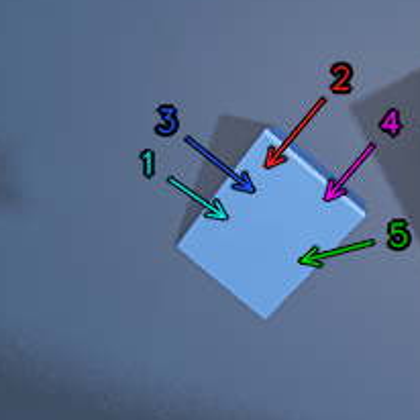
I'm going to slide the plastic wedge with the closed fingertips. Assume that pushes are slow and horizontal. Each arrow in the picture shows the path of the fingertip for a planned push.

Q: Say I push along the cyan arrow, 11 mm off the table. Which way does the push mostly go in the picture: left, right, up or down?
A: right

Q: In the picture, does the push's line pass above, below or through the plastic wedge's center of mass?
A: Below it

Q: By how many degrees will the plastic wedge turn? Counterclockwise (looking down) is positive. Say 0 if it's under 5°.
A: 13
